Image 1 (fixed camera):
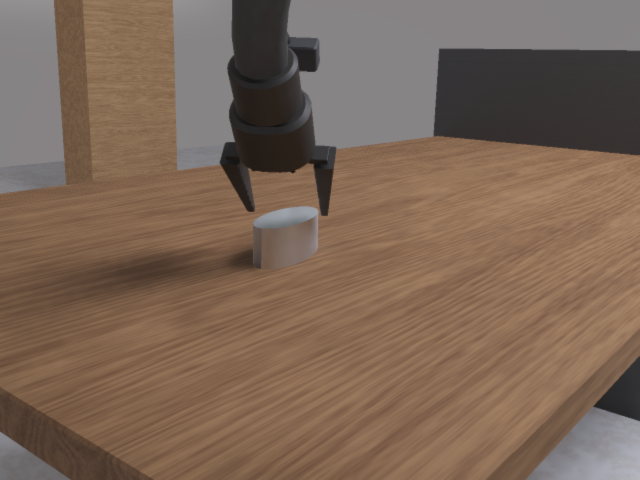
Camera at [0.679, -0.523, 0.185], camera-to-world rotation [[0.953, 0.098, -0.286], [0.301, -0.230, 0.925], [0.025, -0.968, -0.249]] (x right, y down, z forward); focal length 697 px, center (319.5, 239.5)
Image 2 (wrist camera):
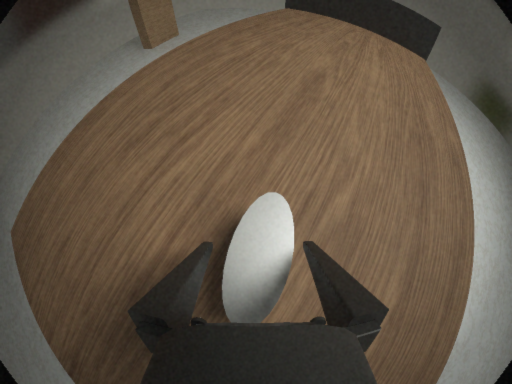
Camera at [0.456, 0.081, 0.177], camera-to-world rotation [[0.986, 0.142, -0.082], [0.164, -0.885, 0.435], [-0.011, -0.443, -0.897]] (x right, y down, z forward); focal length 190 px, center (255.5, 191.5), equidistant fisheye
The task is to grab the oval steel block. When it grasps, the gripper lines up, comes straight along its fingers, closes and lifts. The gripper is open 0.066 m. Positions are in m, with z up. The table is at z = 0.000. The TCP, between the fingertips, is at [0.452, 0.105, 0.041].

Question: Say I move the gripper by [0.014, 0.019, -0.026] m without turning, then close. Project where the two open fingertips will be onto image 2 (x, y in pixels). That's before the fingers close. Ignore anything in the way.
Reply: [239, 232] and [313, 230]

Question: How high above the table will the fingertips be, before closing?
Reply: 0.015 m

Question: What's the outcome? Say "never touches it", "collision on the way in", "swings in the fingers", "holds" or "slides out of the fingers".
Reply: collision on the way in
